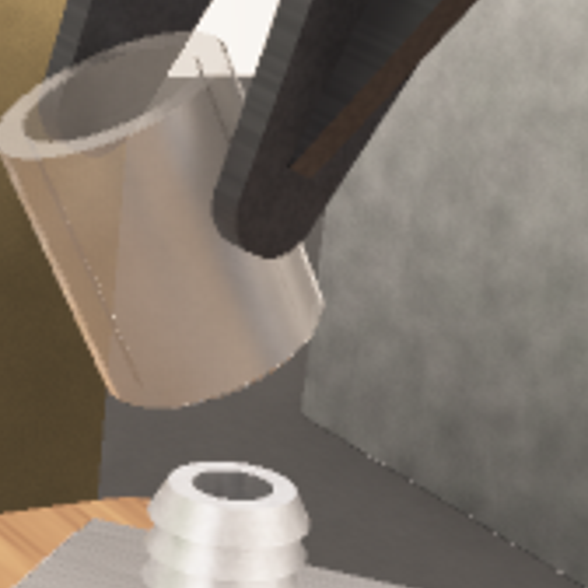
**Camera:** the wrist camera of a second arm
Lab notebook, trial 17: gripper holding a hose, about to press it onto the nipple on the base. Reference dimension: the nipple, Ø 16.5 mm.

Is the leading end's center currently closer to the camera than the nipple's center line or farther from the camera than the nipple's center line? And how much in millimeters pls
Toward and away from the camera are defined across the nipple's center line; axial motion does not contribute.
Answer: Closer, 2.8 mm

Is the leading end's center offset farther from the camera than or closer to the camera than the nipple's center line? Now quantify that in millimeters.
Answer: Closer, 2.8 mm

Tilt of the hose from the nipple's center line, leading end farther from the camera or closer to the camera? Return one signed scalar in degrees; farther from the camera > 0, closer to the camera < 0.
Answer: 13.3

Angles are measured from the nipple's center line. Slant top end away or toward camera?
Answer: away

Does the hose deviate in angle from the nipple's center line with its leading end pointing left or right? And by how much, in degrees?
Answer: Right, 25.3 degrees

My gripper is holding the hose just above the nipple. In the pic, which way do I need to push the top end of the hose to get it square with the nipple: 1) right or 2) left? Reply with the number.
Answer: 1
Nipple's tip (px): [232, 485]
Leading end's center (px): [214, 341]
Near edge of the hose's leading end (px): [218, 399]
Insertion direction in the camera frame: [-0.10, 0.92, 0.38]
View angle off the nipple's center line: 68.9 degrees
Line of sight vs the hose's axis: 63.0 degrees
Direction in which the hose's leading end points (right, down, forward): [0.35, 0.77, 0.53]
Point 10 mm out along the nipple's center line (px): [242, 390]

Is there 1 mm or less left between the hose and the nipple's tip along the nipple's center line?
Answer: No
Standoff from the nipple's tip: 15.6 mm
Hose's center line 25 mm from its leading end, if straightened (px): [240, 79]
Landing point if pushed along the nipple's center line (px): [198, 491]
